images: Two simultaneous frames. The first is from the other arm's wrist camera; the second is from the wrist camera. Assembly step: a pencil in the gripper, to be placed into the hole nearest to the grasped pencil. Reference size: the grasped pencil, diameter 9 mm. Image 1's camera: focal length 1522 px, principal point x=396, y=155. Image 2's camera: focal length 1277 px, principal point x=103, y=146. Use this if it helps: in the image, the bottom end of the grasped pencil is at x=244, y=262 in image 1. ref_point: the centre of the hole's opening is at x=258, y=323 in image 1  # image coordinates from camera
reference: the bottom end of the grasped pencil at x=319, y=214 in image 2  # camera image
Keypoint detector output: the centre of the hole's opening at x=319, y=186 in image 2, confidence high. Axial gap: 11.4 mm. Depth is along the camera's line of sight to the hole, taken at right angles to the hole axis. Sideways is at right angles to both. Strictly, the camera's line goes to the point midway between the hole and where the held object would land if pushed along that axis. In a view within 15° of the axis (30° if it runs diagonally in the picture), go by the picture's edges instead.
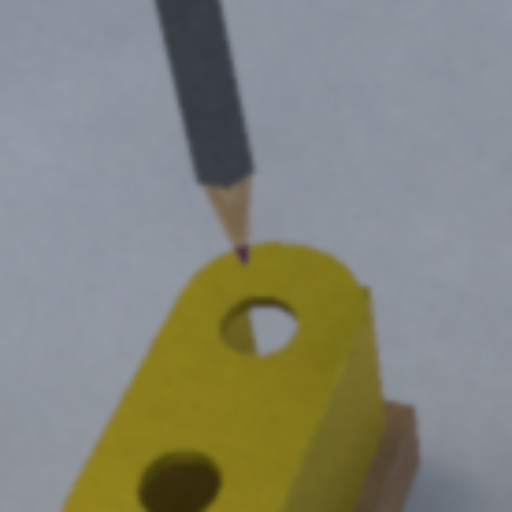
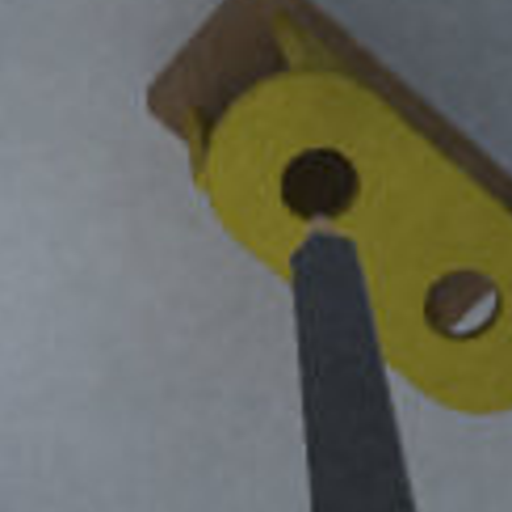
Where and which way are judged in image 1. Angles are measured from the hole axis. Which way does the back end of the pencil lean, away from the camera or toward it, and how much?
Away from the camera, 5.0 degrees.
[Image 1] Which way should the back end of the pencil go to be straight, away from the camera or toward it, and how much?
Toward the camera, 5.0 degrees.
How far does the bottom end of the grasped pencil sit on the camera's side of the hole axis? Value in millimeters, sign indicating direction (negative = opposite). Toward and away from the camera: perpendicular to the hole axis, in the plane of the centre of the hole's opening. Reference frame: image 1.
-2
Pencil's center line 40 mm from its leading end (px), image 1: x=193, y=26
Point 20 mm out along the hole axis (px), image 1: x=239, y=228
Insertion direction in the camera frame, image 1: [0.07, 0.72, 0.69]
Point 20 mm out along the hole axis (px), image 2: x=342, y=239
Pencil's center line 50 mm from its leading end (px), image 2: x=347, y=398
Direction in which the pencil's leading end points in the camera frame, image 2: [0.11, -0.30, 0.95]
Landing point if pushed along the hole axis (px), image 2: x=307, y=185
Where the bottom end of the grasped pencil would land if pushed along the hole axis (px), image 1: x=255, y=315
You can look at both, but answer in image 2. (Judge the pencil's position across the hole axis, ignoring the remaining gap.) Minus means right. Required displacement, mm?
-2 mm
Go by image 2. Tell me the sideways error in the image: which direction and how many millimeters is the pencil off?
Left, 2 mm
